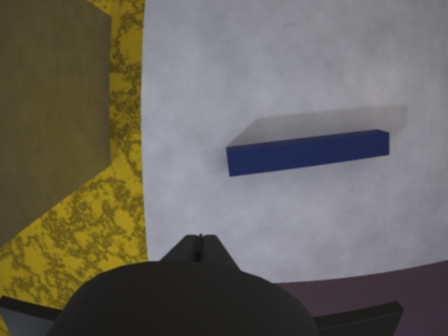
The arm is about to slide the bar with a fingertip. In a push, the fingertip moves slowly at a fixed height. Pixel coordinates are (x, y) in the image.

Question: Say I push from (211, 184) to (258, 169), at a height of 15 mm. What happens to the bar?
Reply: It slides along with almost no turn.
